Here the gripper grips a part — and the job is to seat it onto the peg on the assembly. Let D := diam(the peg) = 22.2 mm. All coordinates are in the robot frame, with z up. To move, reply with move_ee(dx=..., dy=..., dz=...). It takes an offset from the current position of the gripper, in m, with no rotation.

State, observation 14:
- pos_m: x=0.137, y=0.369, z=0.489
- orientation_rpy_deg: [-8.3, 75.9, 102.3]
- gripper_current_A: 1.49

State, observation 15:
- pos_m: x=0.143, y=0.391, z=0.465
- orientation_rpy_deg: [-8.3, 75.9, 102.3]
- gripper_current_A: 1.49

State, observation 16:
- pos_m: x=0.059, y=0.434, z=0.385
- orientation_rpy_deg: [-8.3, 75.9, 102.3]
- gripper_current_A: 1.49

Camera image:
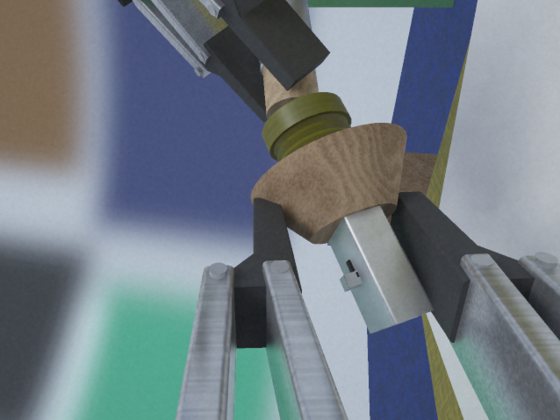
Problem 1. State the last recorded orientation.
[-8.3, 75.9, 102.3]
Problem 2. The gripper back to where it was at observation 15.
move_ee(dx=0.084, dy=-0.043, dz=0.080)
